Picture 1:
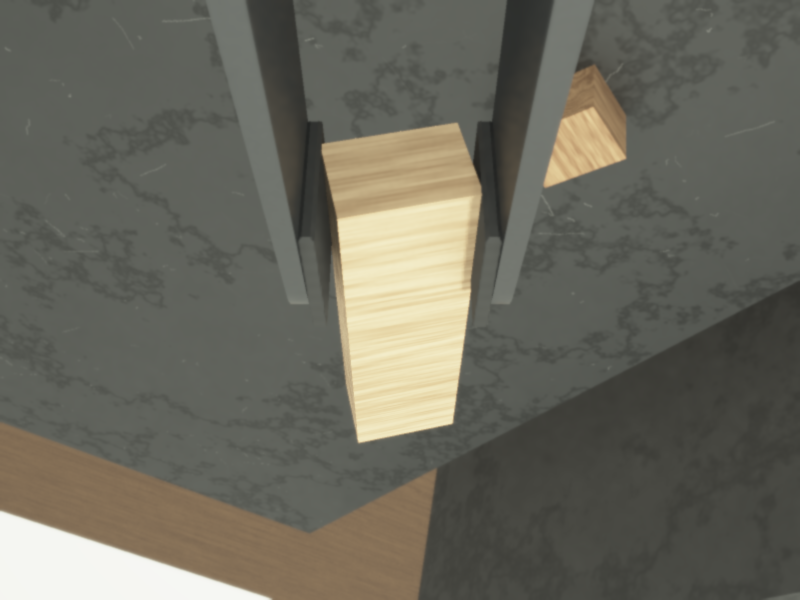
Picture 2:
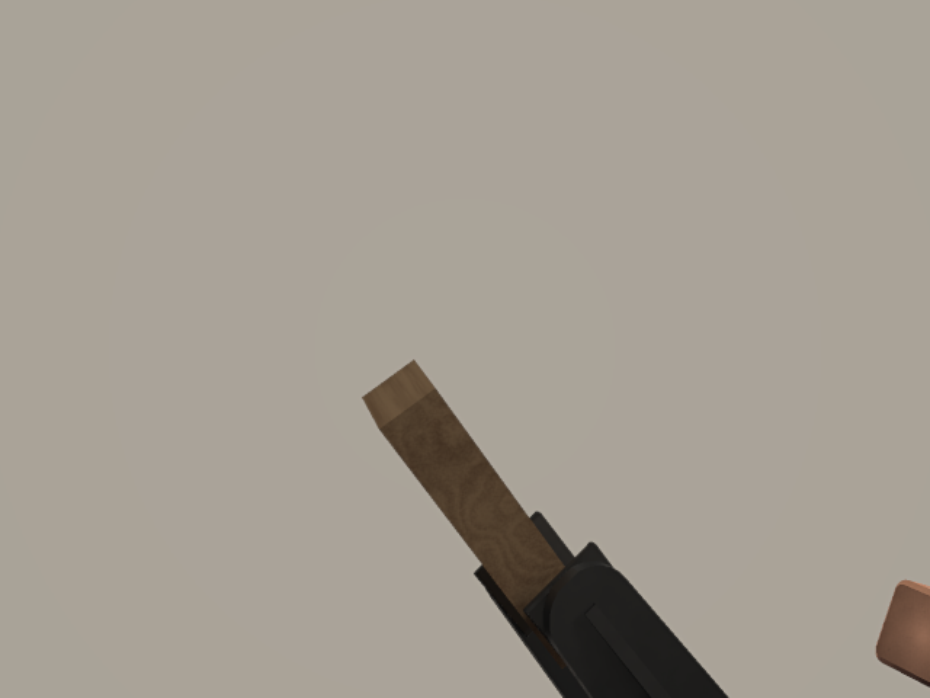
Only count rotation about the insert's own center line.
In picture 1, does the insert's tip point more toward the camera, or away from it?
away
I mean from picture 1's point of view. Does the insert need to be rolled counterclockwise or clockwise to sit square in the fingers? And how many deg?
clockwise, 13°
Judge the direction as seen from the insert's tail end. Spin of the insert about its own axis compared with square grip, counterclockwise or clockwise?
counterclockwise
